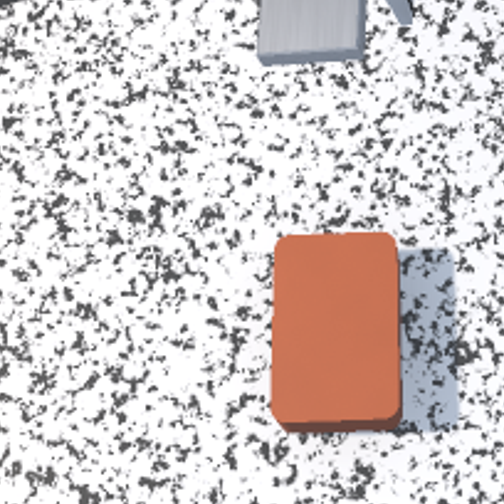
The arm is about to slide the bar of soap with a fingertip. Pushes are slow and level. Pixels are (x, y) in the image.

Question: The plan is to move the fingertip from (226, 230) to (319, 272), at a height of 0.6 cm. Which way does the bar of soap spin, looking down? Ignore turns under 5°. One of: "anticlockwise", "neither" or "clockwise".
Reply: clockwise
